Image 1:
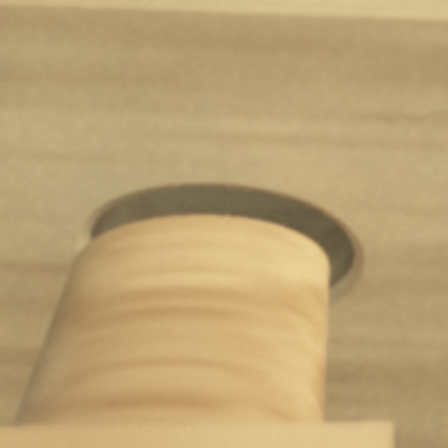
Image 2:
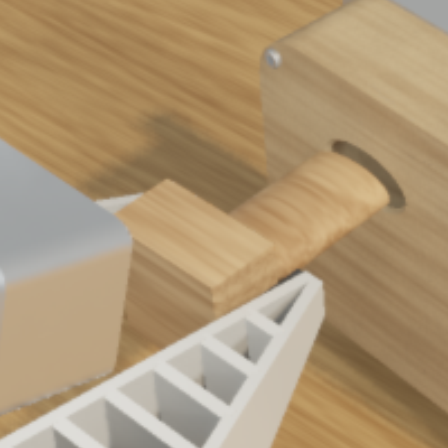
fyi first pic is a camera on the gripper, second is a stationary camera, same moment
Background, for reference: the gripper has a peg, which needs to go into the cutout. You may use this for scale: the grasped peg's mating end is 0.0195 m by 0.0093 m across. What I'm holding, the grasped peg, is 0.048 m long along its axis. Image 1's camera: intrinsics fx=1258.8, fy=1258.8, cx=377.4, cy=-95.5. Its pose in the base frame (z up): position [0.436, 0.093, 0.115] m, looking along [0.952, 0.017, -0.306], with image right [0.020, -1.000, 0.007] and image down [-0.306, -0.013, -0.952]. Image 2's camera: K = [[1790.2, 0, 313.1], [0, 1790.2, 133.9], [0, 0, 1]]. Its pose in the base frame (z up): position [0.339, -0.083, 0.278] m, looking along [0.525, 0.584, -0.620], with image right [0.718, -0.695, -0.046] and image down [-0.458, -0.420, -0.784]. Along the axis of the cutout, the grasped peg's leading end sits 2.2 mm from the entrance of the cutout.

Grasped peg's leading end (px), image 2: [353, 177]
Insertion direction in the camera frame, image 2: [0.75, -0.44, 0.49]
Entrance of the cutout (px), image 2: [364, 176]
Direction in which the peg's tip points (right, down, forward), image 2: [0.69, -0.47, 0.55]
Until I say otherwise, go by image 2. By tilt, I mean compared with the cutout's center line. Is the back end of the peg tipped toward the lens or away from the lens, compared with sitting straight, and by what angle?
Toward the lens, 3.3°
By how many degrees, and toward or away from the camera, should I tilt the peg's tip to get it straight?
3.3 degrees, toward the camera.
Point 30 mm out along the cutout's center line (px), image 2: [243, 249]
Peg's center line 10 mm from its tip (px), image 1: [184, 348]
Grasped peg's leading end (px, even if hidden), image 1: [201, 264]
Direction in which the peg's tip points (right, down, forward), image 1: [-0.02, -0.31, 0.95]
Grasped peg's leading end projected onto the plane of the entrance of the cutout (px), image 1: [207, 248]
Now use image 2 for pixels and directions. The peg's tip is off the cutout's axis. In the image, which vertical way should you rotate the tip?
Down
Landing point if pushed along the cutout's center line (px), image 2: [361, 172]
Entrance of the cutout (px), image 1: [219, 254]
